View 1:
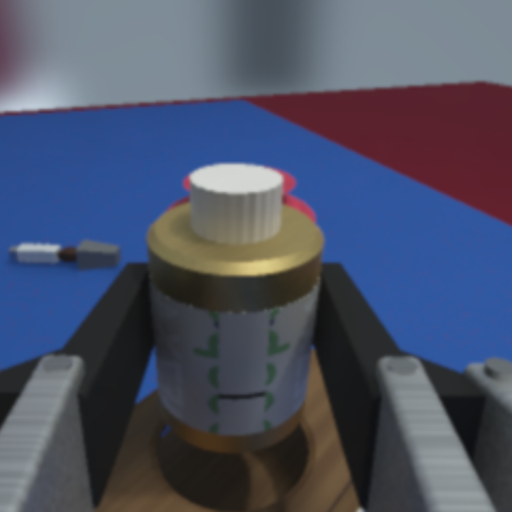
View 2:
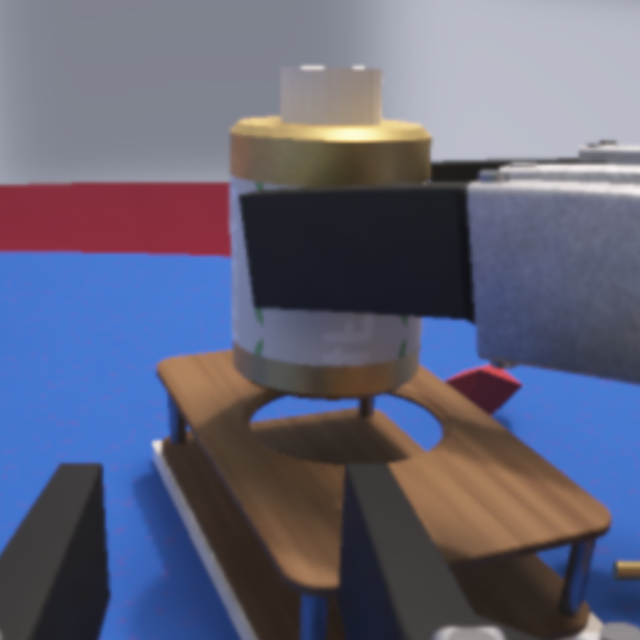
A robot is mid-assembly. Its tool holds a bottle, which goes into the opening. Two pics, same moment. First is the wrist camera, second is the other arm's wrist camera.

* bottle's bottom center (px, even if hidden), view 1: (231, 400)
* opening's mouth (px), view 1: (232, 441)
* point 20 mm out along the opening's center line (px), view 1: (232, 390)
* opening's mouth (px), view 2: (346, 417)
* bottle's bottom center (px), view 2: (325, 369)
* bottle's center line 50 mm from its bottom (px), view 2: (330, 153)
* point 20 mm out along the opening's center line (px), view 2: (349, 336)
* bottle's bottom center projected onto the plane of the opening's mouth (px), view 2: (324, 412)
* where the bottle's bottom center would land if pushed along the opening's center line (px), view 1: (232, 426)
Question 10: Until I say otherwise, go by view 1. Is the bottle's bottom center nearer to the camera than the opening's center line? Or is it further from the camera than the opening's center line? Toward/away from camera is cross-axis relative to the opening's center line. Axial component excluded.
further
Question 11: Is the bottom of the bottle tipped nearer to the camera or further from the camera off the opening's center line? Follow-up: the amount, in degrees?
0°
